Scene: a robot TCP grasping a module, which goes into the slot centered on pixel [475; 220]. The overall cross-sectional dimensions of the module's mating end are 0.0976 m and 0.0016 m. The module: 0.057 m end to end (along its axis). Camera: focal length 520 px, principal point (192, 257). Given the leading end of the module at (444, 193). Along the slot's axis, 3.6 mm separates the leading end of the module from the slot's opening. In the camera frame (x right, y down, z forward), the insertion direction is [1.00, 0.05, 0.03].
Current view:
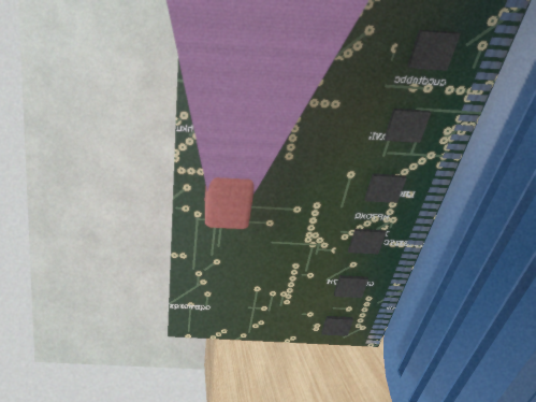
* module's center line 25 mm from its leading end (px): (326, 186)
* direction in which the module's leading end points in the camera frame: [1.00, 0.05, 0.02]
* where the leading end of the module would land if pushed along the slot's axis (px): (461, 194)
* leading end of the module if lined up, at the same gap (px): (457, 219)

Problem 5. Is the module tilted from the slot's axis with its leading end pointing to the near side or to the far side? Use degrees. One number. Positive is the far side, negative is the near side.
0

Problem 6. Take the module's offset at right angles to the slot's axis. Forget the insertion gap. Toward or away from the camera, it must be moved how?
Toward the camera

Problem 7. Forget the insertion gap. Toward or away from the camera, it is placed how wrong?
Too far away from the camera
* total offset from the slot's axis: 8.3 mm
